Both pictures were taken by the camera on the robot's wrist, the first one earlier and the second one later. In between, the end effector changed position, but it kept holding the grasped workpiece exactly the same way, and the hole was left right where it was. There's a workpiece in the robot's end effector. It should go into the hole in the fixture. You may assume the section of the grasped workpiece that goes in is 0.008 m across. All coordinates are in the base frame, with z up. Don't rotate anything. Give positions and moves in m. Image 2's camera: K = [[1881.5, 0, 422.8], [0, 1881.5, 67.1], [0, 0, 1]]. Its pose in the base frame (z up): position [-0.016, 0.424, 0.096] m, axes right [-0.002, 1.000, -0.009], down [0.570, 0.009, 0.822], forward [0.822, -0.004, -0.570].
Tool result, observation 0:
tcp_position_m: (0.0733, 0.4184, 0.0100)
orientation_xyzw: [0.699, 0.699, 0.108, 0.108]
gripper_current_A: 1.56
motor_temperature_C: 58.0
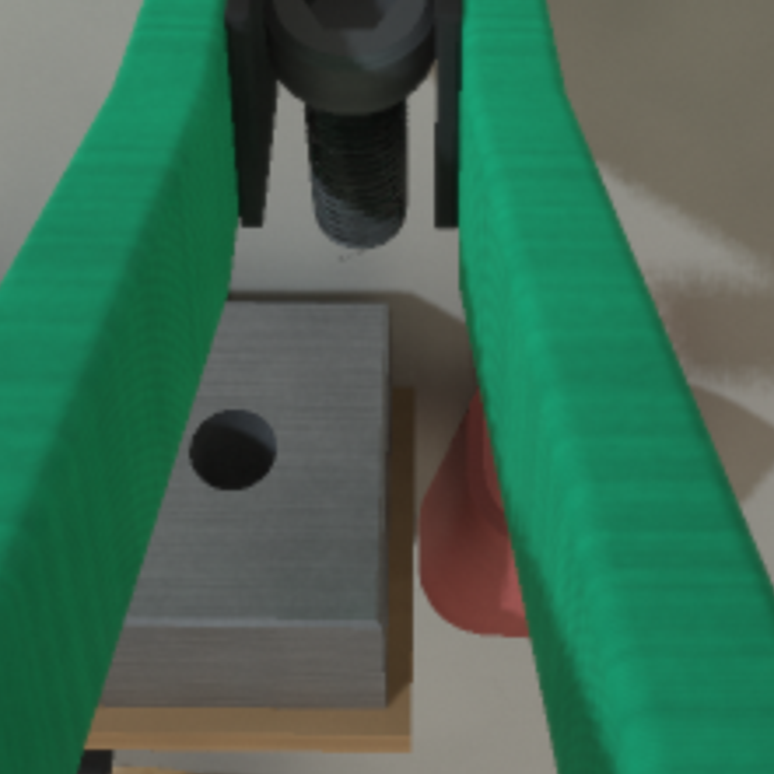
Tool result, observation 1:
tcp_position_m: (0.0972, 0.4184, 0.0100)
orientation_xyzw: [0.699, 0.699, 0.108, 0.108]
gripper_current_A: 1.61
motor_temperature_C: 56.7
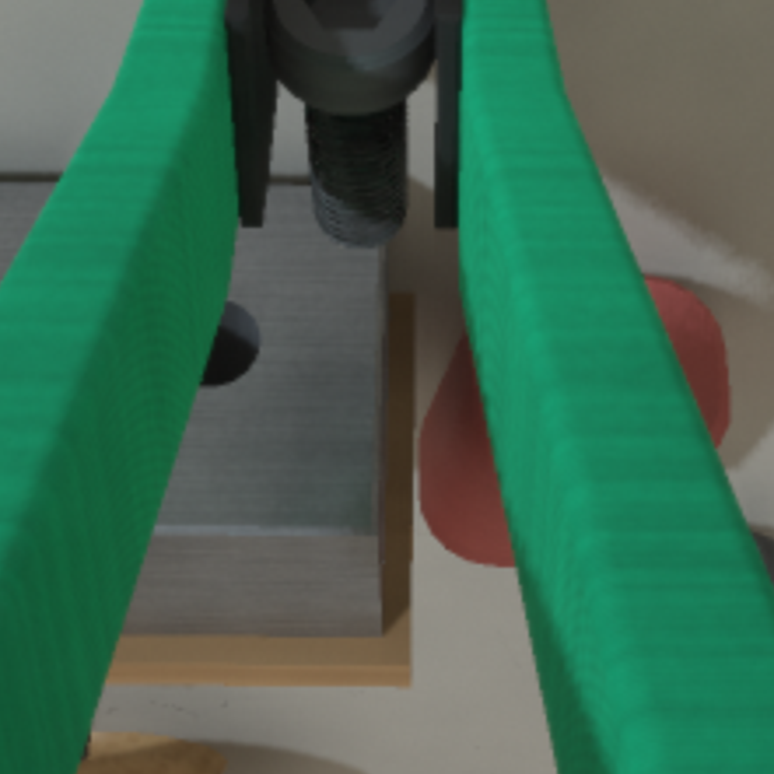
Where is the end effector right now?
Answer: (0.0972, 0.4184, 0.0100)
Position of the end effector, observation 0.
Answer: (0.0733, 0.4184, 0.0100)
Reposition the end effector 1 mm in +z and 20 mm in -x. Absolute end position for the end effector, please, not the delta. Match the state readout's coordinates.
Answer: (0.0772, 0.4184, 0.0110)
